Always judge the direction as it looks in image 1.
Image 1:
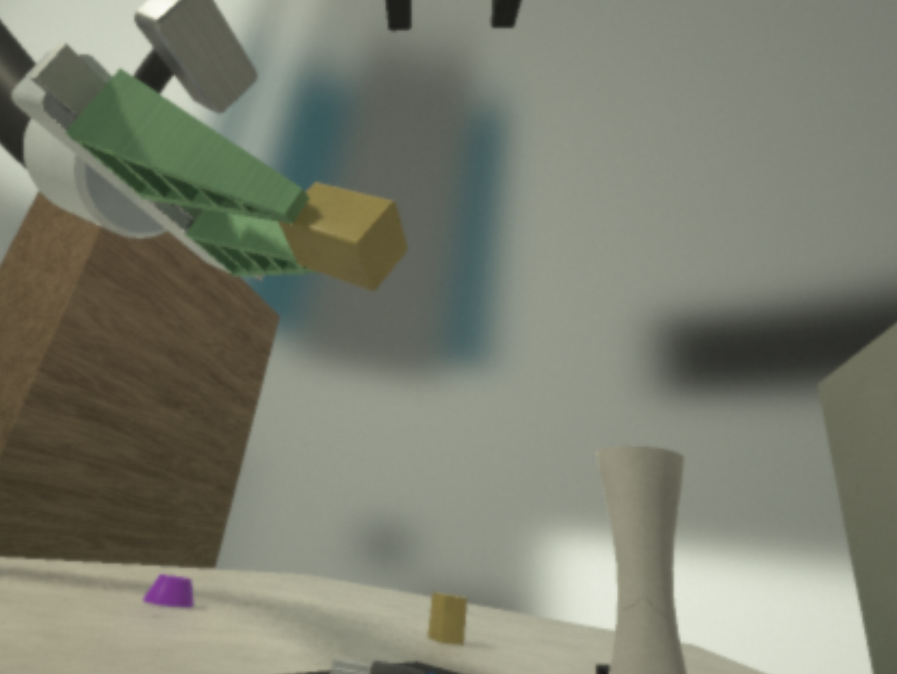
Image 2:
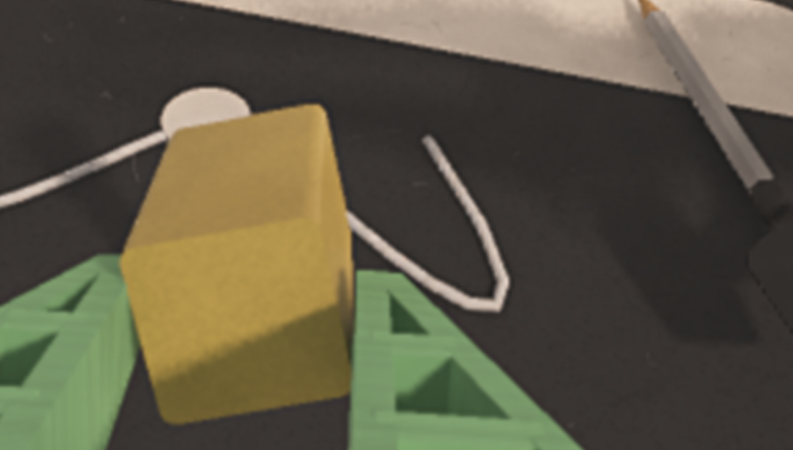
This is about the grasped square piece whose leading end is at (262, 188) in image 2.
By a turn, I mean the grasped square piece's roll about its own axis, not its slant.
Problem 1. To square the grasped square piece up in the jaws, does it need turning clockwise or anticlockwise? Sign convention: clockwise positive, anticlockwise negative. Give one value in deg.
-14
